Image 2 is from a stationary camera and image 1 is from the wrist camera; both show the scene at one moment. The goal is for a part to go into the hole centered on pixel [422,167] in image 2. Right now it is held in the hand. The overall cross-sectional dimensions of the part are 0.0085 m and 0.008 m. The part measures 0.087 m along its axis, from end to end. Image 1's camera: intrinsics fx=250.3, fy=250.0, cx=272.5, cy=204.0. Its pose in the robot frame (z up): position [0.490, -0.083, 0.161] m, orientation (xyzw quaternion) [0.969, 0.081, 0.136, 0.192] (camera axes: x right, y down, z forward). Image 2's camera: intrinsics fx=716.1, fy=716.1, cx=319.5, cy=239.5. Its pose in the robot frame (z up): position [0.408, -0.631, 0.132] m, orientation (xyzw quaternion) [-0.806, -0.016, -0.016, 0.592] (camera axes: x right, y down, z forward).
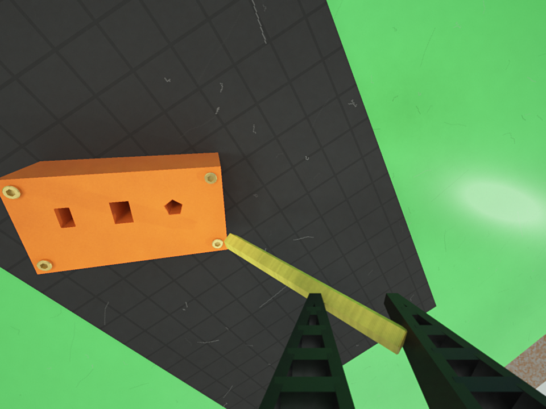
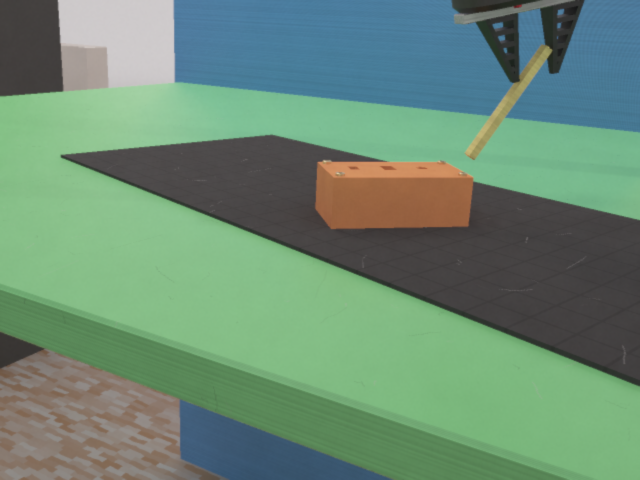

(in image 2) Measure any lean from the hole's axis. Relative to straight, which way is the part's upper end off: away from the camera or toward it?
Its upper end is off away from the camera.

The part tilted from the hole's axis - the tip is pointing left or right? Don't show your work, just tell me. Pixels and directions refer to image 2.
left

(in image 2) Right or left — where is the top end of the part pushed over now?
It is pushed over to the right.

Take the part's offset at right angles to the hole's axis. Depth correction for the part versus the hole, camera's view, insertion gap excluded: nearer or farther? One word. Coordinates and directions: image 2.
farther

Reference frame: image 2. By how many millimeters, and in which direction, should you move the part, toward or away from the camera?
5 mm away from the camera
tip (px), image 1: (230, 240)
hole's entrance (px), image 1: (173, 207)
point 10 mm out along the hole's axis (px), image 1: (171, 216)
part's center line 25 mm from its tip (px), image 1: (263, 259)
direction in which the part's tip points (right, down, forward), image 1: [-0.72, -0.27, 0.64]
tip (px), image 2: (469, 157)
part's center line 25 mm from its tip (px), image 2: (491, 126)
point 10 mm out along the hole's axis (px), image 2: (423, 153)
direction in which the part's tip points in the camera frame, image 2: [-0.56, 0.82, 0.12]
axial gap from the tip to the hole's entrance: 11 mm
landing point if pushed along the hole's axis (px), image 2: (467, 173)
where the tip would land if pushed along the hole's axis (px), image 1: (228, 230)
